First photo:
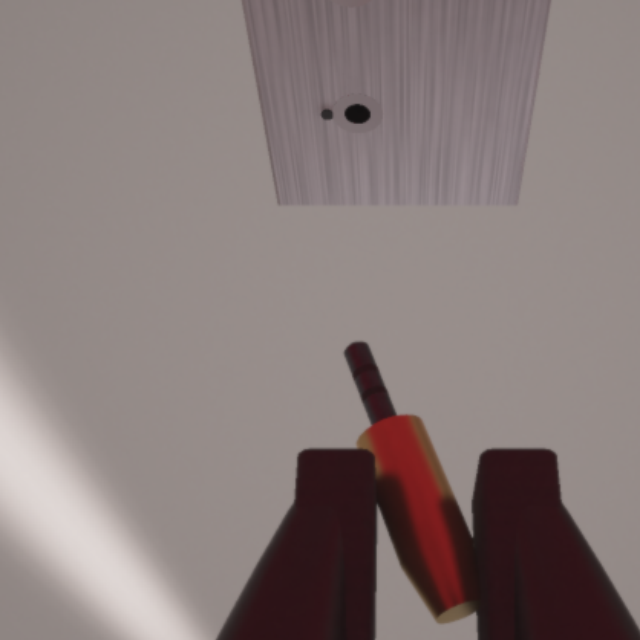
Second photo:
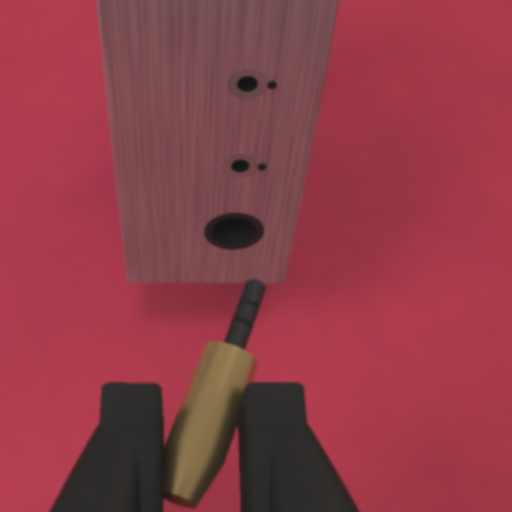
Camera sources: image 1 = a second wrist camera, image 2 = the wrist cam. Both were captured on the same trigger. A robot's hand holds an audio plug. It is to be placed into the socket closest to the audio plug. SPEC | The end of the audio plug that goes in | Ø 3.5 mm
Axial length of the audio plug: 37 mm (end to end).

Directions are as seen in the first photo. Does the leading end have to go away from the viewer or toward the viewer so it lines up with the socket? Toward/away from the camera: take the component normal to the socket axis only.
Away

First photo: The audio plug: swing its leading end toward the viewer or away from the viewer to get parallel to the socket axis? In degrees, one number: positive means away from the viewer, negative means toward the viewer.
-3.0

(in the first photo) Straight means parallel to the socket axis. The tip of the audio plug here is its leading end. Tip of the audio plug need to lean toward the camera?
Yes

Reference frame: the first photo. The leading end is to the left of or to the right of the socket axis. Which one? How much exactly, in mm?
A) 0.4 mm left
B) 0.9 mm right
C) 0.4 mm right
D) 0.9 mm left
B

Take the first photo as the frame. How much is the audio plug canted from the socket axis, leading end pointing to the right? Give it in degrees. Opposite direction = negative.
-19.6

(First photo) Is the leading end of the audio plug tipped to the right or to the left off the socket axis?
Left
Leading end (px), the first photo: [355, 346]
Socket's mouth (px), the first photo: [357, 113]
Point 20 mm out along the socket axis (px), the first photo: [353, 206]
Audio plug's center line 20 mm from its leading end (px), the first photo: [406, 476]
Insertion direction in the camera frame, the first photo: [0.00, -0.84, 0.54]
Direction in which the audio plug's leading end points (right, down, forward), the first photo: [-0.34, -0.78, 0.53]
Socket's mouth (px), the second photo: [247, 83]
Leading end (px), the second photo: [256, 283]
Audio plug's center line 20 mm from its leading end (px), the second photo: [217, 392]
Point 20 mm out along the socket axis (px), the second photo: [254, 154]
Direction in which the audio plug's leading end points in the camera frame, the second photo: [0.34, -0.81, 0.48]
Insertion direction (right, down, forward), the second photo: [0.00, -0.85, 0.53]
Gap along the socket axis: 46.7 mm
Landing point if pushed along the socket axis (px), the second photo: [241, 92]
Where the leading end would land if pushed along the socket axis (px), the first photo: [363, 102]

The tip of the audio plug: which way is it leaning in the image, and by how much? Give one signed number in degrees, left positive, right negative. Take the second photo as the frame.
-19.7°
